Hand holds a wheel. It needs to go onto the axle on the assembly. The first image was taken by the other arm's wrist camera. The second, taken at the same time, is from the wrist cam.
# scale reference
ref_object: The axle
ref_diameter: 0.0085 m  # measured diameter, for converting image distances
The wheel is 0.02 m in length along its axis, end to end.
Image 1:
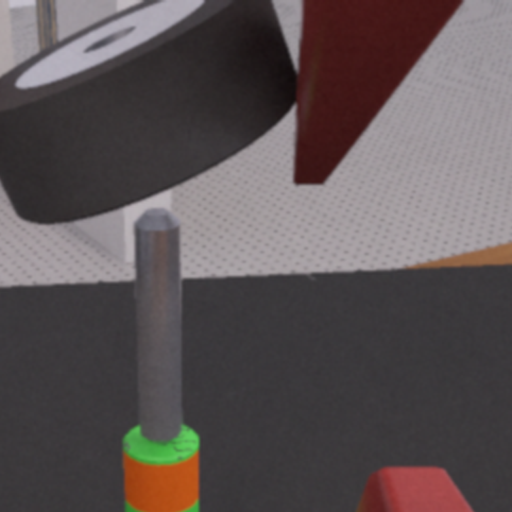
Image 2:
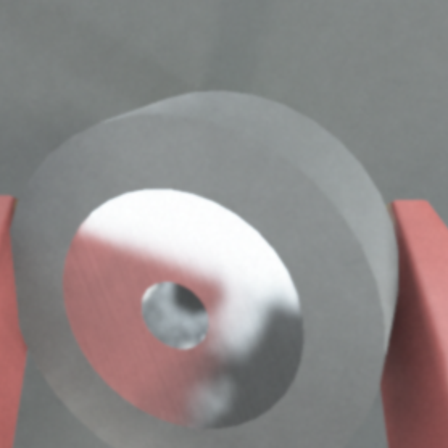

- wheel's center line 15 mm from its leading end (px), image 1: (121, 67)
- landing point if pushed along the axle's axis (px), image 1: (156, 211)
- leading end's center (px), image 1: (155, 150)
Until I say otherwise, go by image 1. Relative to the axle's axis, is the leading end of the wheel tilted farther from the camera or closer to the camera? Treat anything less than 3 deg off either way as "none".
none
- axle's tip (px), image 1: (156, 211)
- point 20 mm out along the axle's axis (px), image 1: (154, 98)
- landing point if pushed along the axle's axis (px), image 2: (224, 232)
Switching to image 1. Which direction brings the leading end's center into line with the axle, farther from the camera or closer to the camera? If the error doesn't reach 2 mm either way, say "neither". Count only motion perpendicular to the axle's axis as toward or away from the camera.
neither
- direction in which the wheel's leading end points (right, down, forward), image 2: [0.36, -0.29, 0.88]
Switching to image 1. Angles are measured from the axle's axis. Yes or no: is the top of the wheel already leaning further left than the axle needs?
yes
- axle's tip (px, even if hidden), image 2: (223, 232)
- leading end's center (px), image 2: (225, 257)
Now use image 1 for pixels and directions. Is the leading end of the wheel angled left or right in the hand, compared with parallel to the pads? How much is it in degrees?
right, 22 deg
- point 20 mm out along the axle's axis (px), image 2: (227, 281)
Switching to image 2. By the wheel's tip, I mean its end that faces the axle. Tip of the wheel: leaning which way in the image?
Right
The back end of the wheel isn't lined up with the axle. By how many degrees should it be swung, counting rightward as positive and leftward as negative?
+22°
